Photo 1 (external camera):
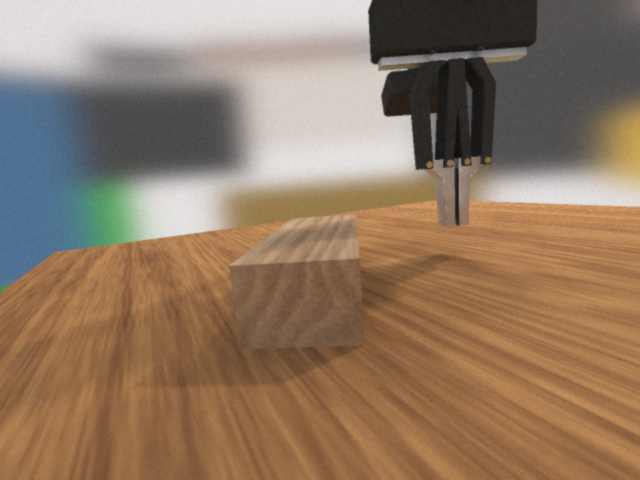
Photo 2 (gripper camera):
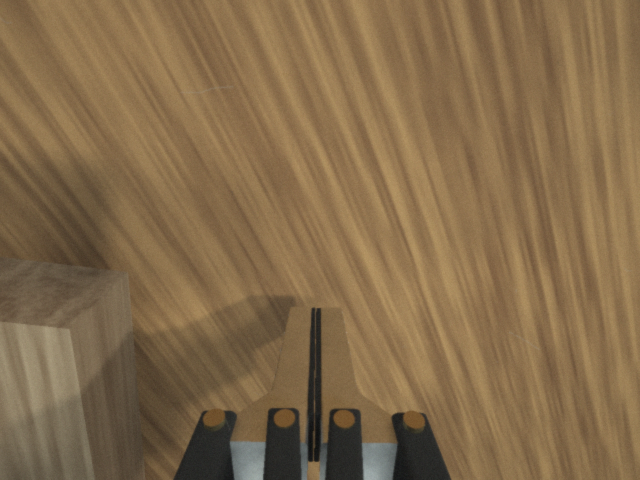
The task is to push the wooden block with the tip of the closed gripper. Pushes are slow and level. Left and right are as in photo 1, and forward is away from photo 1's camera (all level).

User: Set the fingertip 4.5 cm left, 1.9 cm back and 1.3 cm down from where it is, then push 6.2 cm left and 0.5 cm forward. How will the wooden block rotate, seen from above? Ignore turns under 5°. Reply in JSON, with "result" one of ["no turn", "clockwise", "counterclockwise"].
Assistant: {"result": "counterclockwise"}
